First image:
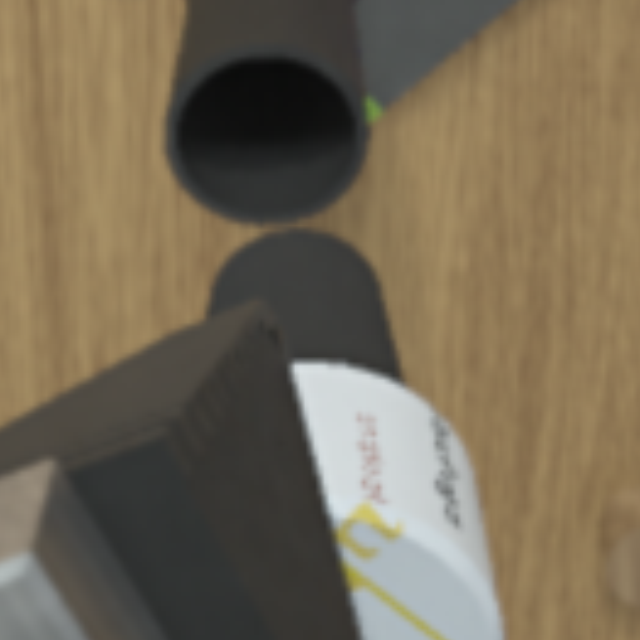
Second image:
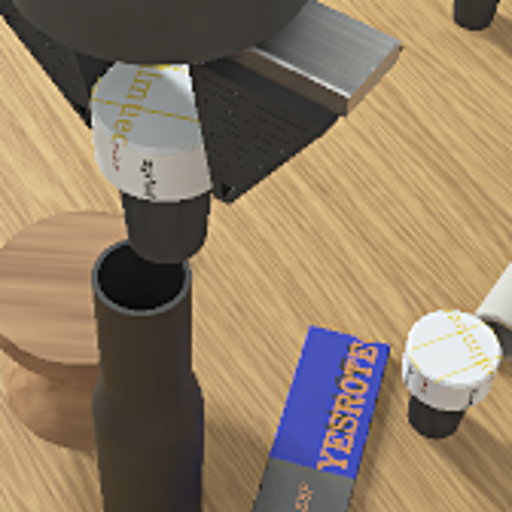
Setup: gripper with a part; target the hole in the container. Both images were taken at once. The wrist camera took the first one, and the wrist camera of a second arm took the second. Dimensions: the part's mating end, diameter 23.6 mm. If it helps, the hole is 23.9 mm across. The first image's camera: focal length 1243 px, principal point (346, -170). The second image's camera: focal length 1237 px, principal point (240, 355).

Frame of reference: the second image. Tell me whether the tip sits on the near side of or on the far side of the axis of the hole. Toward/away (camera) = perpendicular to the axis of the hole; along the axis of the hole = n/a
Near side

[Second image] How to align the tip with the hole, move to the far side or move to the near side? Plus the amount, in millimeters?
6 mm to the far side

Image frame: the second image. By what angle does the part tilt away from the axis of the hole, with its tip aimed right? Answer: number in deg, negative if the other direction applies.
0
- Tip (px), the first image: (296, 303)
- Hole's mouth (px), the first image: (266, 137)
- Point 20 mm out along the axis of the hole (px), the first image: (264, 225)
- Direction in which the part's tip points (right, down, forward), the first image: [-0.05, -0.28, 0.96]
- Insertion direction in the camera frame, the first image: [-0.05, -0.28, 0.96]
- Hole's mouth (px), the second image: (141, 275)
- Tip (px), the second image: (167, 233)
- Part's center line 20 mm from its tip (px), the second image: (165, 178)
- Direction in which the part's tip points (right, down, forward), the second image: [-0.03, 0.58, 0.82]
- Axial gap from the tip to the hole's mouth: 23 mm
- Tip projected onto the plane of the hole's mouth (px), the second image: (168, 290)
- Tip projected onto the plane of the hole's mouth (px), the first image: (294, 191)

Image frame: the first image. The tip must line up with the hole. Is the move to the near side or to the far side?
Near side

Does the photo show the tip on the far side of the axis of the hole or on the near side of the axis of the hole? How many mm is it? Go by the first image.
8 mm to the far side
